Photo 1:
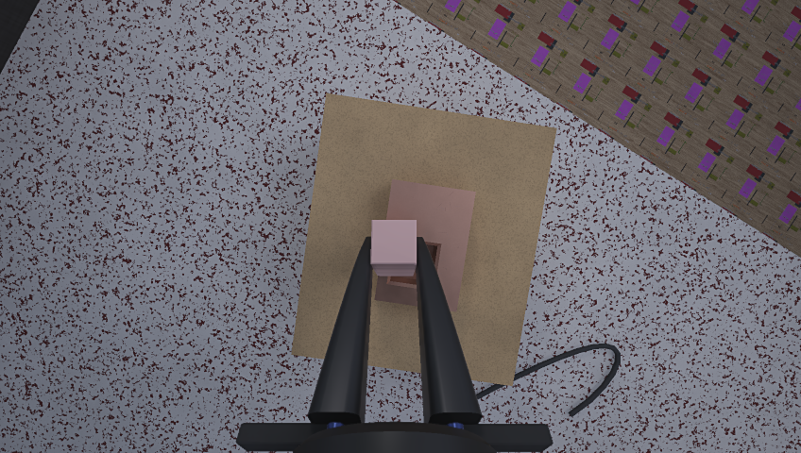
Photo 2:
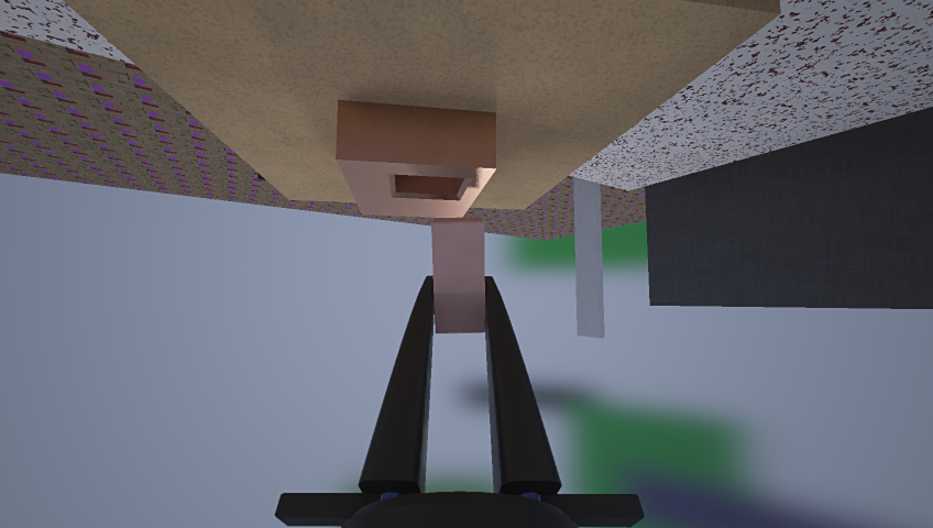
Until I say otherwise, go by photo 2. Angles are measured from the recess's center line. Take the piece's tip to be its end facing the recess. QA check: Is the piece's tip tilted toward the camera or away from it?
The tip is tilted 17.7° toward the camera.

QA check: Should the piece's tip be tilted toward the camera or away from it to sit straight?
The tip should be tilted 17.7° away from the camera.

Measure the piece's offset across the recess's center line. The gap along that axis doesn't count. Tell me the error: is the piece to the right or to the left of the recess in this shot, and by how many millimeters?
To the right, 13 millimeters

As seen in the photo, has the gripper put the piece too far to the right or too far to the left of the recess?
It has put it too far to the right.

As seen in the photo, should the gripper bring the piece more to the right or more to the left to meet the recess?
It should bring it more to the left.

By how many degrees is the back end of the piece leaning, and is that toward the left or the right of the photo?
2.2°, toward the right.

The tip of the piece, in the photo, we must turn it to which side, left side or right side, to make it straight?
right

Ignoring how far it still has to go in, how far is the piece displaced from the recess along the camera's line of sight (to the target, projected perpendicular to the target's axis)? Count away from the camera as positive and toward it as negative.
+5 mm

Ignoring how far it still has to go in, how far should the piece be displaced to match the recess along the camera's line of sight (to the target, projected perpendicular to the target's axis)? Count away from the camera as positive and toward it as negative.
-5 mm

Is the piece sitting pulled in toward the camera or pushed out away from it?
Pushed out away from the camera, 5 mm.
